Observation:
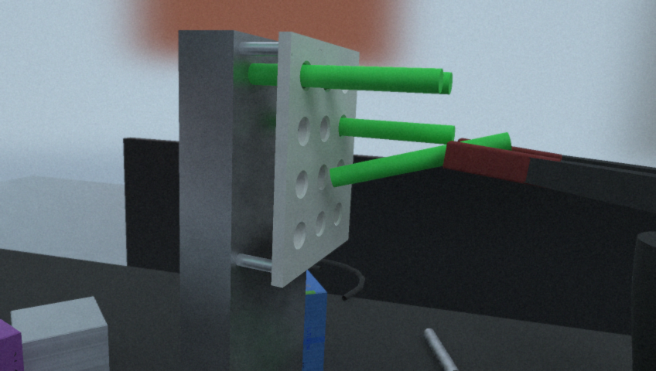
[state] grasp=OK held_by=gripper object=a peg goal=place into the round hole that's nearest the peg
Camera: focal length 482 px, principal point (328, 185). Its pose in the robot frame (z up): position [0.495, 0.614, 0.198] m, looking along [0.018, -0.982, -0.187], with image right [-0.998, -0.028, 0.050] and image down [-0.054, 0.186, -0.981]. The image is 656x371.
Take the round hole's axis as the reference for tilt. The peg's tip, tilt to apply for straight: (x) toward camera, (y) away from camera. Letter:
y

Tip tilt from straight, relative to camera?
11° toward the camera.

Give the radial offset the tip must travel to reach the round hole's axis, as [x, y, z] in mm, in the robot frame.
[0.0, 0.0, -0.2]

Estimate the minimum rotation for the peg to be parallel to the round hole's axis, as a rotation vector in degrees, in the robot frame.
[-6, -15, -14]

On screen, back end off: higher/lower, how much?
Higher, 18°

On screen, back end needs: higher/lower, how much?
Lower, 18°

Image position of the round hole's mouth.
(323, 177)

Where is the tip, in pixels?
(332, 177)

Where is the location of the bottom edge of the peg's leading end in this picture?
(334, 187)

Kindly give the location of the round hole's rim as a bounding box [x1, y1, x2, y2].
[318, 166, 327, 187]

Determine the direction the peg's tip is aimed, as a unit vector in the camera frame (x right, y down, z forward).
[-0.96, 0.19, 0.19]

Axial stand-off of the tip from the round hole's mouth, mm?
4.4 mm

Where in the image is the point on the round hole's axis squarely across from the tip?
(332, 178)

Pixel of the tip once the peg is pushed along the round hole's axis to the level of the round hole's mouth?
(323, 176)

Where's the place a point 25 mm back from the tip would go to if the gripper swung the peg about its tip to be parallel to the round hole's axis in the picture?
(388, 184)
